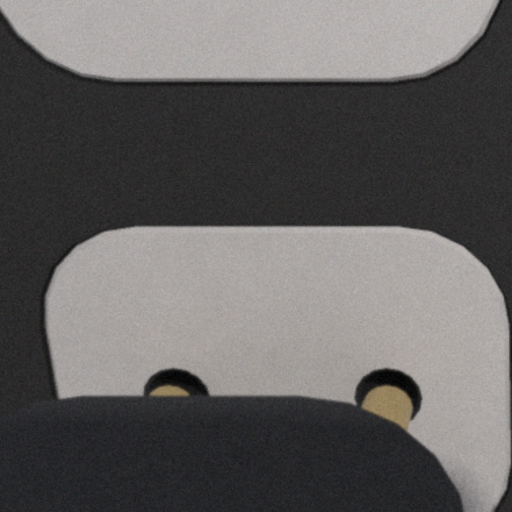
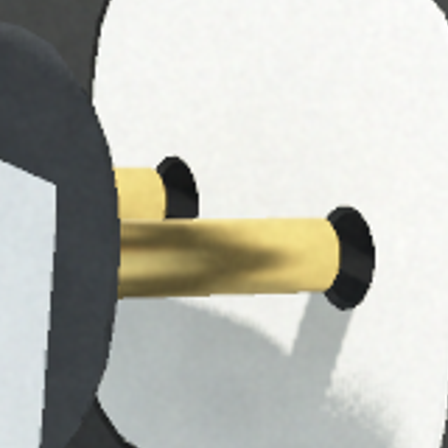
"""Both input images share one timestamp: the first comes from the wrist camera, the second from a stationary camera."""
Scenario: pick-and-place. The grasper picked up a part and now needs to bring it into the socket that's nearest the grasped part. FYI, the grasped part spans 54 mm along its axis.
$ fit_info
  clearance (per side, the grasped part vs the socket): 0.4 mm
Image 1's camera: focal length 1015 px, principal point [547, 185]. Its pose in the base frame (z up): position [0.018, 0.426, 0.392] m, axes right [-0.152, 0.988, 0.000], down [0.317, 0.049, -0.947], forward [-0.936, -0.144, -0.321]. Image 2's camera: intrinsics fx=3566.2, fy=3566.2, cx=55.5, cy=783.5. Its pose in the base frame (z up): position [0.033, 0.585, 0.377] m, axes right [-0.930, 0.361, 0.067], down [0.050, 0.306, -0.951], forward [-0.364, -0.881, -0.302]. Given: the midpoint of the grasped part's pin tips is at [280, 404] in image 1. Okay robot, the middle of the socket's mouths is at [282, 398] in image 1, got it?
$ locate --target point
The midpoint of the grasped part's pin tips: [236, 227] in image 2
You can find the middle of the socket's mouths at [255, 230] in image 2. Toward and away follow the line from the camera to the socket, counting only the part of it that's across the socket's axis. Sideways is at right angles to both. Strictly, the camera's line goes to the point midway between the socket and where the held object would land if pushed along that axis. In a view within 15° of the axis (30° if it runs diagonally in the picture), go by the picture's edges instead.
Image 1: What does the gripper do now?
It's lined up and straight, so push it straight in.
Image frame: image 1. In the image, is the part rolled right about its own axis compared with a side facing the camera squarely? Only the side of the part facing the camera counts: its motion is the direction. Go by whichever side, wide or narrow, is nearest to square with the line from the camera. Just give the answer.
No
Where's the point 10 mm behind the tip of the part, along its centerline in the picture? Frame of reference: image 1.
[249, 471]
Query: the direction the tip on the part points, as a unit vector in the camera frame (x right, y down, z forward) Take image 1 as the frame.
[0.00, -0.32, 0.95]
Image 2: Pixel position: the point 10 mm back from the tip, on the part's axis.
[92, 230]
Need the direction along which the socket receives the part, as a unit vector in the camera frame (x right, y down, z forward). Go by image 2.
[0.86, -0.10, 0.49]
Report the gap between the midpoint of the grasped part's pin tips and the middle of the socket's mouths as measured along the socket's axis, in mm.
1.6 mm
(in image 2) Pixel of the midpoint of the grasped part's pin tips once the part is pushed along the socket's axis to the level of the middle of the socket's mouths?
[258, 226]
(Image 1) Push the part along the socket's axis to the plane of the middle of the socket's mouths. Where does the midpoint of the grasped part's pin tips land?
[285, 395]
